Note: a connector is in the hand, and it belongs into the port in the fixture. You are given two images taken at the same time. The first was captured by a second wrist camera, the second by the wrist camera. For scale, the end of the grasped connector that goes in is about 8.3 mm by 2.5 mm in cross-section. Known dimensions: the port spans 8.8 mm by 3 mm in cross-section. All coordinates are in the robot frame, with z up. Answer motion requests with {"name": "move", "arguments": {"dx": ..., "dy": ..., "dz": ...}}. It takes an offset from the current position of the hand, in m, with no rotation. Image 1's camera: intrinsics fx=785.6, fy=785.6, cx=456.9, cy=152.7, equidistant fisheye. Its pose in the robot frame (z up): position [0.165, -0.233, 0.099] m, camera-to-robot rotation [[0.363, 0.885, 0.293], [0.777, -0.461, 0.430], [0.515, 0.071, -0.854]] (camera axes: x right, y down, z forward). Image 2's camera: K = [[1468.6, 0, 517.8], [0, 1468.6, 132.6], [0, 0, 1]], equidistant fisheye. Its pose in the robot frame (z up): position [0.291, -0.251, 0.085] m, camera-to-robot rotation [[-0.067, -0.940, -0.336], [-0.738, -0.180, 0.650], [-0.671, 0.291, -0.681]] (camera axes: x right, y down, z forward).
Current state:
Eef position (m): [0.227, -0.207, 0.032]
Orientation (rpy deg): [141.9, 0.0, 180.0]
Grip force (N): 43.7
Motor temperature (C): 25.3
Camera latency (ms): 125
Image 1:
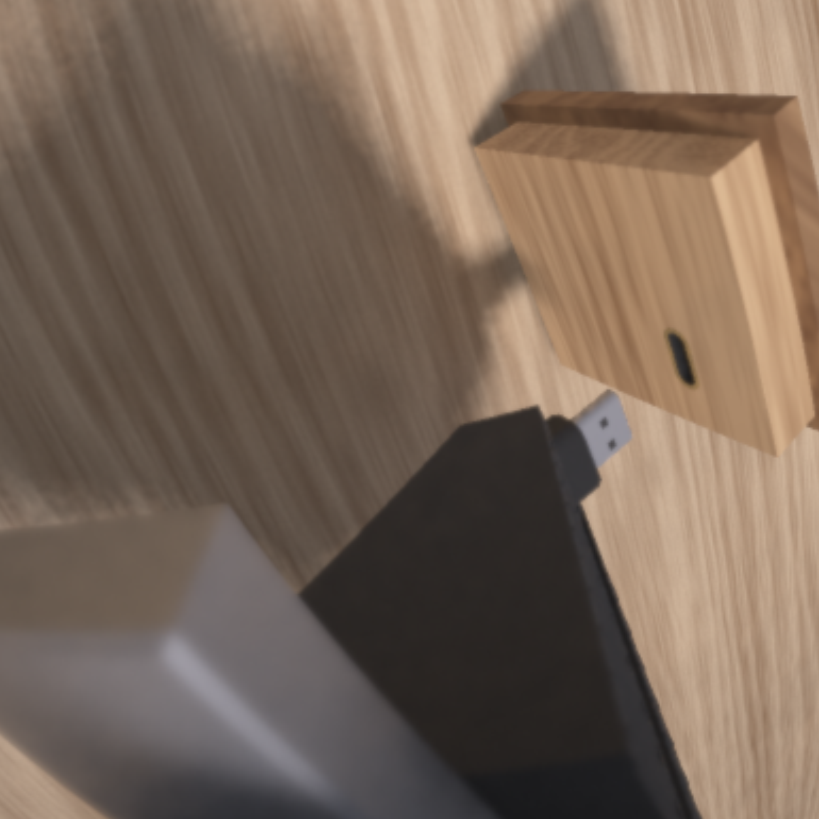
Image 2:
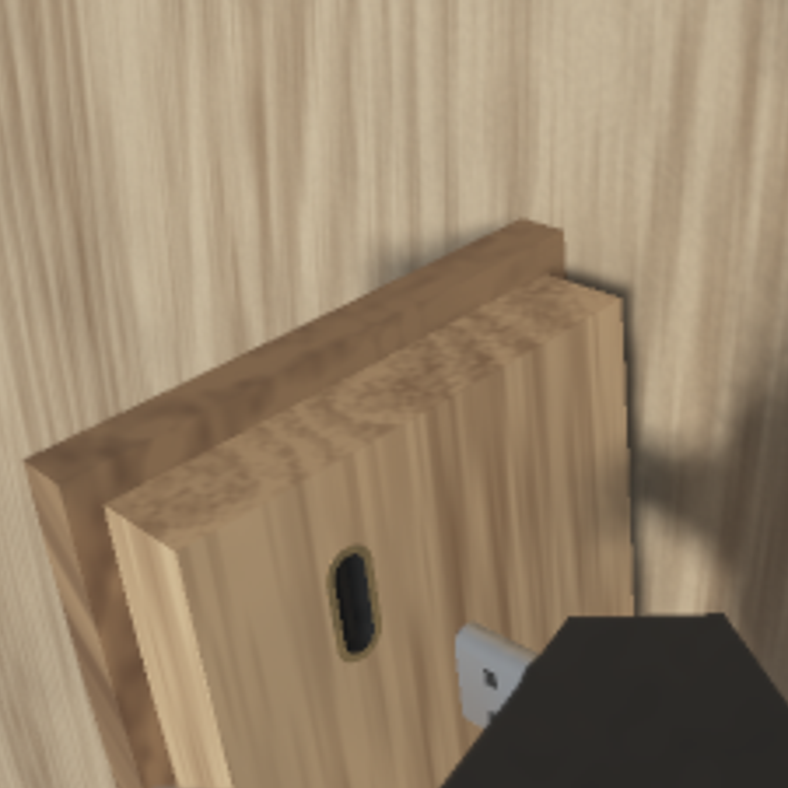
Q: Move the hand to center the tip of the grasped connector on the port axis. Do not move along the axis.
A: {"name": "move", "arguments": {"dx": 0.000, "dy": 0.000, "dz": 0.000}}
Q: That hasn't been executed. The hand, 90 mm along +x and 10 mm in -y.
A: {"name": "move", "arguments": {"dx": 0.090, "dy": -0.010, "dz": 0.000}}
